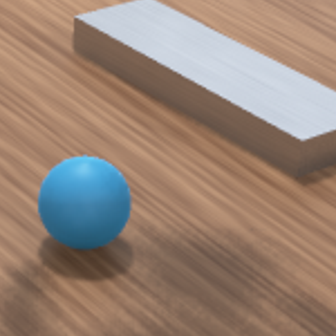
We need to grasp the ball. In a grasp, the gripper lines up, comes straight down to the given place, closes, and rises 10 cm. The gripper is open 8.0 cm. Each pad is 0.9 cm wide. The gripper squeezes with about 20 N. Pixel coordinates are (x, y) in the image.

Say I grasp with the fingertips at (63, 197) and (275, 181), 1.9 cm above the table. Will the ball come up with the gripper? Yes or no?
No
